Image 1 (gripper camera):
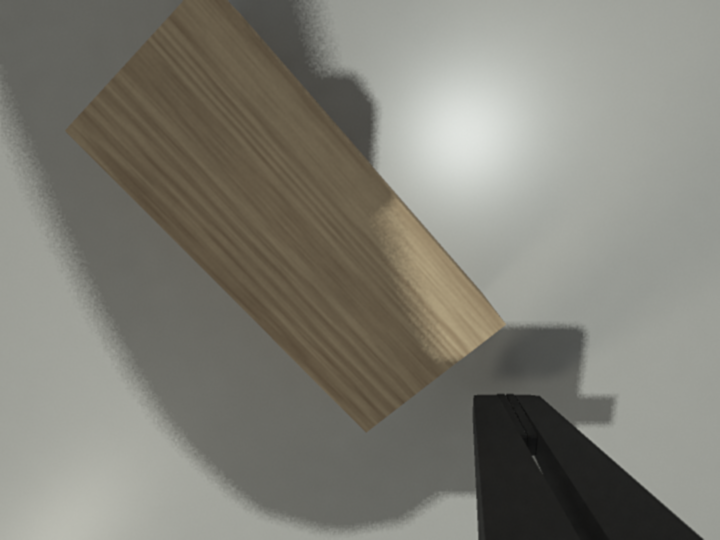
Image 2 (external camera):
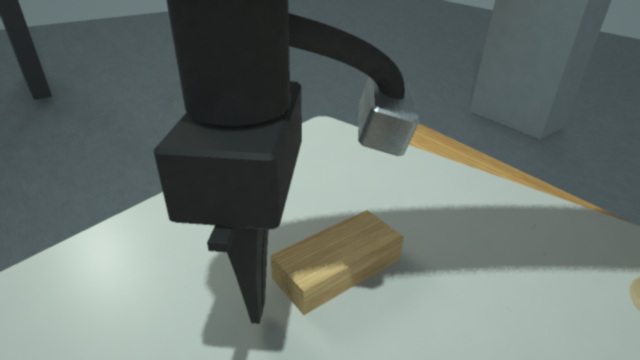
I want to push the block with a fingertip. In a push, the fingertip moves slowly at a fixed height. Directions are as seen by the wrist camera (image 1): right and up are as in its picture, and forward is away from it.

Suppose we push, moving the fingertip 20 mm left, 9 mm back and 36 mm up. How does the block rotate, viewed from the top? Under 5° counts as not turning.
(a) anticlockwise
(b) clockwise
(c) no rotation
a

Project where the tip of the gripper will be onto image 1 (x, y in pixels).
(438, 272)

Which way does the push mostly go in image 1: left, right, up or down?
up

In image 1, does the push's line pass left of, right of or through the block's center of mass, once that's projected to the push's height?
Right of it

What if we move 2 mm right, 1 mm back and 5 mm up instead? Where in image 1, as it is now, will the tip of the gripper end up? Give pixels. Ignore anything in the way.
(511, 387)

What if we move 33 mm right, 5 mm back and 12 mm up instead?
(632, 363)
